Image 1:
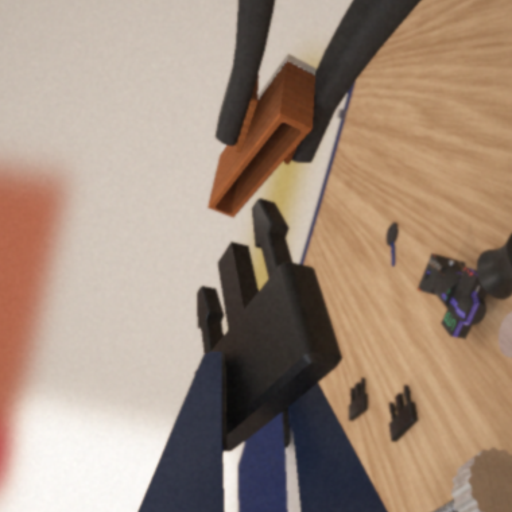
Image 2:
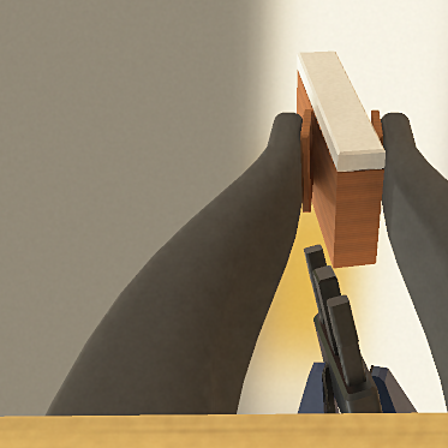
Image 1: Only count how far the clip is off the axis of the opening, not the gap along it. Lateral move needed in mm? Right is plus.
1.6 mm

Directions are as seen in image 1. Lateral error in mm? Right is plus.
-1.6 mm

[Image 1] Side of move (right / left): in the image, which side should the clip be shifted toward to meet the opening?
Right

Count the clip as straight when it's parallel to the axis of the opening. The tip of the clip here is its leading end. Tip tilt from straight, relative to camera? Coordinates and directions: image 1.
12° away from the camera.

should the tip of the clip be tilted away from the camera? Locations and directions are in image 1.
no

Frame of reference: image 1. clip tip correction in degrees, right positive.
15

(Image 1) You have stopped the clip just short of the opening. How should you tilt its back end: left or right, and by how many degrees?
Left, 15°

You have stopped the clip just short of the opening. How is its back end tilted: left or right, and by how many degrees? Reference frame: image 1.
Right, 15°

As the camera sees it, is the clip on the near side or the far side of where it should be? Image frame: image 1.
the far side

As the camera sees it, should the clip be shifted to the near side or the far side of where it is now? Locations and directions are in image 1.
the near side

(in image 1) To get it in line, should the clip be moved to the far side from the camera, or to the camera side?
To the camera side, 3.6 mm.

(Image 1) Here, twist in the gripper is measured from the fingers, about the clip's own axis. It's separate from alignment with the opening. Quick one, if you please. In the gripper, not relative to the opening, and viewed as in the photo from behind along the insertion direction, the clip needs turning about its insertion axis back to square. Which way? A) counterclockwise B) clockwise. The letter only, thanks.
A

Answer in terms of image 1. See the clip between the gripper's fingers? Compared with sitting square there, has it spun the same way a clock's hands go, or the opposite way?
It has spun the same way as a clock's hands, by 26°.
